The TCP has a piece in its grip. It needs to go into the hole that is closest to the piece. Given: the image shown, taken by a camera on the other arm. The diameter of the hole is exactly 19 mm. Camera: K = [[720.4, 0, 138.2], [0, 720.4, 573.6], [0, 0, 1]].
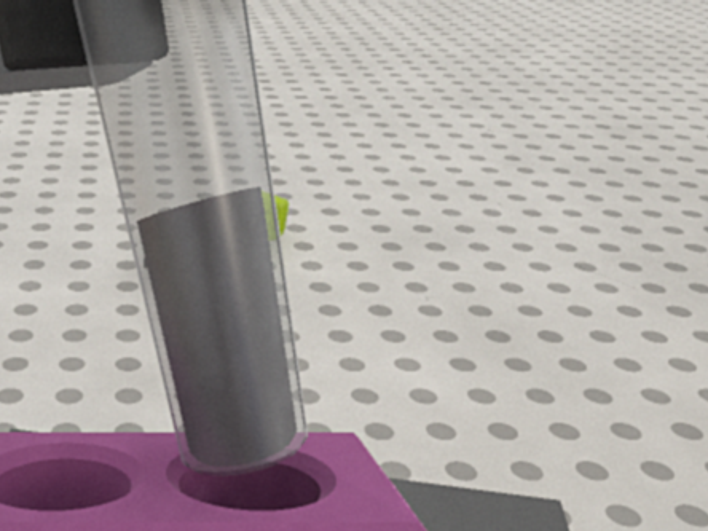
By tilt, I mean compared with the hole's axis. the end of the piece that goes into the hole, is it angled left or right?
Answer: right

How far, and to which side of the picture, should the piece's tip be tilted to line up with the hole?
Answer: 14° to the left

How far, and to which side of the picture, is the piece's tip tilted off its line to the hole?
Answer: 14° to the right

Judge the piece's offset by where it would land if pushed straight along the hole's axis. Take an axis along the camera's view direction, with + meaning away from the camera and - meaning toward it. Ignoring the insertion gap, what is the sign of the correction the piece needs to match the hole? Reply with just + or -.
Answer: -

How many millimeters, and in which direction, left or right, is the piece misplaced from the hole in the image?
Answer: 1.0 mm, left

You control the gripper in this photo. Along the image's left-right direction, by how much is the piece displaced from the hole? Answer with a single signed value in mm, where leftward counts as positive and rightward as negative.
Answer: +1.0 mm

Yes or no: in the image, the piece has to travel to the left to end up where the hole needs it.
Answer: No
